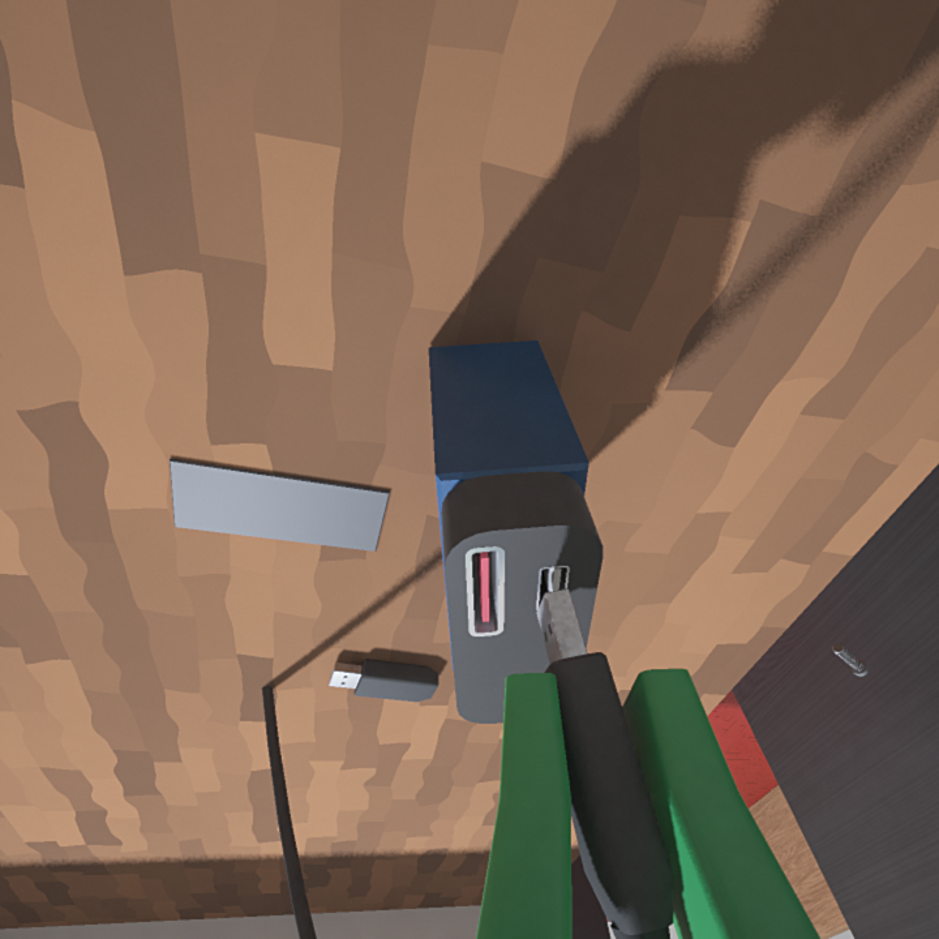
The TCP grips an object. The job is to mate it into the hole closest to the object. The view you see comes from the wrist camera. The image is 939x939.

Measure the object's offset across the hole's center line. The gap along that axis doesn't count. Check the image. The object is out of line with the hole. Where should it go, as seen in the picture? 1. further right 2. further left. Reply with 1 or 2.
1
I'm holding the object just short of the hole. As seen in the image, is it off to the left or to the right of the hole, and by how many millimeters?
To the left, 1 mm
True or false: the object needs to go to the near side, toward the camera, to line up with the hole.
False
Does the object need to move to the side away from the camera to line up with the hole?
Yes
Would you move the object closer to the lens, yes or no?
No
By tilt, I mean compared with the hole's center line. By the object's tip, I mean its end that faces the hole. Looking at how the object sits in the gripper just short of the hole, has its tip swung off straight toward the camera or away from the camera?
Its tip has swung 21.0° toward the camera.
